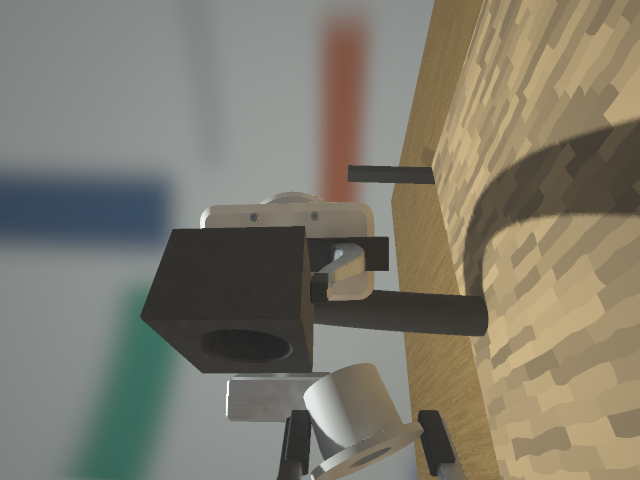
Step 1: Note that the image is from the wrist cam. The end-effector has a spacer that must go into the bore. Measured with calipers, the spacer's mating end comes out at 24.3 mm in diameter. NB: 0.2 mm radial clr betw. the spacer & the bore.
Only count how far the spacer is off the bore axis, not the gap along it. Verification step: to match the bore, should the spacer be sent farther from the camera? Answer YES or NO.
NO

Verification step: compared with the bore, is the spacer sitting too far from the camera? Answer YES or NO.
YES

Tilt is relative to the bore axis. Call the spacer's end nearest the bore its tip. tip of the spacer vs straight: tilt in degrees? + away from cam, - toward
+7°

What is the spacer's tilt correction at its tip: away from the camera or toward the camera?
The tip needs 7° toward the camera.

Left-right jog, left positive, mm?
28.6 mm

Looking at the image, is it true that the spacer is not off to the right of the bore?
No

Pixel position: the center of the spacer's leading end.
(340, 383)

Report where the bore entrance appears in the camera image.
(245, 348)

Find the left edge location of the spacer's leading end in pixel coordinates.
(303, 396)

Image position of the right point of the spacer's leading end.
(375, 371)

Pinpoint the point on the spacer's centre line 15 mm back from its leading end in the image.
(360, 434)

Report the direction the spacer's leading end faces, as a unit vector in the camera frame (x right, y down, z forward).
[-0.34, -0.69, 0.64]

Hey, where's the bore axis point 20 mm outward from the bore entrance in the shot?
(232, 430)

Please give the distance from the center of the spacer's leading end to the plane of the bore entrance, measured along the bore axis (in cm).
0.45

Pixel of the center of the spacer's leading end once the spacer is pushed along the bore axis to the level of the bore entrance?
(340, 368)
